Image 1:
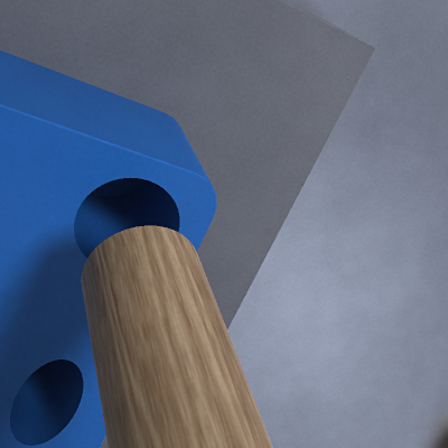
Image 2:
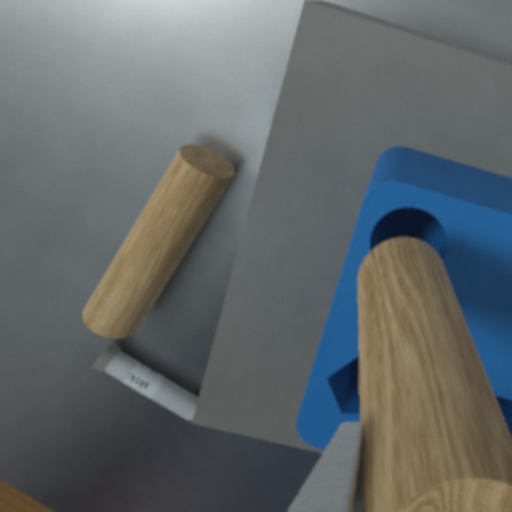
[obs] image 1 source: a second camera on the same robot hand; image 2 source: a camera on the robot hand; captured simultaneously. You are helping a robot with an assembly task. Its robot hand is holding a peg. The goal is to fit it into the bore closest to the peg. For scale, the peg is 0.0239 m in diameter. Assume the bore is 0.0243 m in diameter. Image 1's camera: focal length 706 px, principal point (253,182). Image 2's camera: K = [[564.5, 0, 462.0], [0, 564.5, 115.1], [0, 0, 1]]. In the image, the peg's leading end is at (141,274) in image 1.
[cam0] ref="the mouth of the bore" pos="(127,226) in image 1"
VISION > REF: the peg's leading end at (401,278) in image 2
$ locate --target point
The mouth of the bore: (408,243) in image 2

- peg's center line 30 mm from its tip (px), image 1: (172,386)
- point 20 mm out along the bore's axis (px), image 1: (139,270)
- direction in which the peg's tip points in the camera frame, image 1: [-0.30, -0.53, 0.79]
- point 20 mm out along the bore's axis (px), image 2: (405,273)
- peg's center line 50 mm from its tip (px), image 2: (424,390)
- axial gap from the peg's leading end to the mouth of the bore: 22.9 mm
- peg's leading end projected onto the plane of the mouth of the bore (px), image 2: (405,243)
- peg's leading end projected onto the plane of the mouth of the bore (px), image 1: (128,222)

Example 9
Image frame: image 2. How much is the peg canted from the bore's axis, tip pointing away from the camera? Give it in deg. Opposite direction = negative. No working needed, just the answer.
+4

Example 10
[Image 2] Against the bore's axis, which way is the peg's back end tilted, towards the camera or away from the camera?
towards

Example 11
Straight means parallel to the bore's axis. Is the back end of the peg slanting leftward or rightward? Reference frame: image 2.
It slants rightward.
